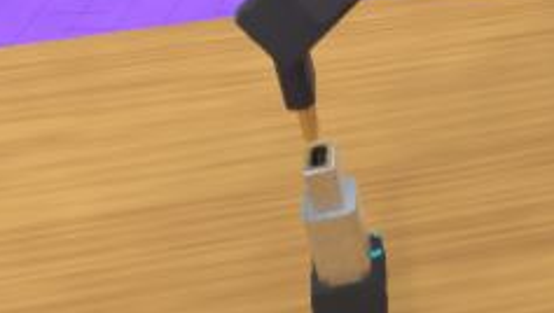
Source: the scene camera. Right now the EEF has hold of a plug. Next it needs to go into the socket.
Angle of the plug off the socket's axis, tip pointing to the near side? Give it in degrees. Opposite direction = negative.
-3.3

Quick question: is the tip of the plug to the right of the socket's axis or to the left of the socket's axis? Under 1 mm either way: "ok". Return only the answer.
ok

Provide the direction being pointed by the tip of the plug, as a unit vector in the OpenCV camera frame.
[0.20, 0.73, 0.65]

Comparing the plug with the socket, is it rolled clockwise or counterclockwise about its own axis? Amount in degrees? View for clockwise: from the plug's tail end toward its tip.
0.0°

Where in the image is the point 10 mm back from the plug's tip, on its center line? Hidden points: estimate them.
[297, 76]

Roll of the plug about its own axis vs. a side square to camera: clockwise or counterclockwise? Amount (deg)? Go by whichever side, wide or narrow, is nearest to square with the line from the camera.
7.1° clockwise

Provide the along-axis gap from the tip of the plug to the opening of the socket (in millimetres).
4.7

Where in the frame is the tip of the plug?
[311, 131]

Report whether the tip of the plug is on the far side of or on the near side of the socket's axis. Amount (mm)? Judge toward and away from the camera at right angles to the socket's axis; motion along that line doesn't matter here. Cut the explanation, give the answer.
0.1 mm to the near side

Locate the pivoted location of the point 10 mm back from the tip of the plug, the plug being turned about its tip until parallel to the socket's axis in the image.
[297, 75]

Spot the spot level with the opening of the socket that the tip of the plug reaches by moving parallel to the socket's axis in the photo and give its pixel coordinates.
[318, 156]

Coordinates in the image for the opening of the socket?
[318, 156]
